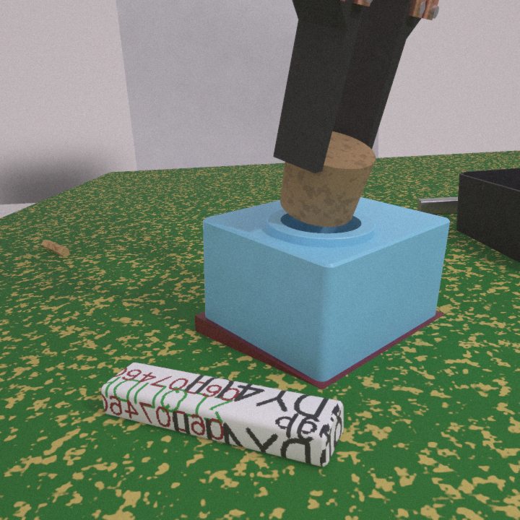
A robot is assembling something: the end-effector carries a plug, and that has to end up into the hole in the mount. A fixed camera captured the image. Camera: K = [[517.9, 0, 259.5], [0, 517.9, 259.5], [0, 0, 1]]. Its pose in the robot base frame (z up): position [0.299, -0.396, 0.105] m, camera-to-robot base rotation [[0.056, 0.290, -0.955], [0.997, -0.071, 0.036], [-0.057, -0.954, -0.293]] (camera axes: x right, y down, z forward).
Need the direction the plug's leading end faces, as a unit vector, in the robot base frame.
[-0.34, -0.19, -0.92]
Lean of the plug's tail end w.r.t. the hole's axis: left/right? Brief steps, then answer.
Leading end at x=316, y=206
20 mm back along its center line: x=327, y=163
If it were straight, that would be at x=319, y=158
The difference has a component of 8.7 px right
At about 2.52 px/mm, that's 8.7 / 2.52 = 3.5 mm
Its tail end leans asin(3.5 / 20) = 10° that way, so its leading end points left
=> right
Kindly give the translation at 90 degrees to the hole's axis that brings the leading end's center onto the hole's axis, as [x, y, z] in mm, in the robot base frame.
[1.7, 1.8, -0.3]
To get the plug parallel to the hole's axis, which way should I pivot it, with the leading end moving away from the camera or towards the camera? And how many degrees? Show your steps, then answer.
If it were straight, the plug would be seen about 75° from end-on
It's seen about 61° from end-on
Its tail end leans 75 - 61 = 14° towards the camera, so its leading end points away from the camera
=> 14° towards
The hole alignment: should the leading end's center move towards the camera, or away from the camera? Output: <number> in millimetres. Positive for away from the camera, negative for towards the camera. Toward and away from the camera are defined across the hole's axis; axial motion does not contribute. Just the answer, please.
-1.4
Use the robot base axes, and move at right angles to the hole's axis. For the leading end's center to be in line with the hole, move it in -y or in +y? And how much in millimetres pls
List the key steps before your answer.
Move right ≈ 2.1 mm, along [0.17, 0.98, -0.08]
Move away from the camera ≈ -1.4 mm, along [-0.98, 0.18, 0.07]
y: 2.1 × 0.98 + -1.4 × 0.18 = 1.8 mm
=> 1.8 mm +y
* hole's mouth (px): x=320, y=220
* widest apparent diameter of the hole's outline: 81 px
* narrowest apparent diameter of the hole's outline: 24 px
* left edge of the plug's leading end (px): x=280, y=199
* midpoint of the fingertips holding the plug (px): x=324, y=156
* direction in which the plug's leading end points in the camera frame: [-0.16, 0.80, 0.58]
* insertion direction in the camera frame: [-0.02, 0.93, 0.37]
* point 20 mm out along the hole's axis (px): x=323, y=173
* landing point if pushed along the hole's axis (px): x=315, y=219
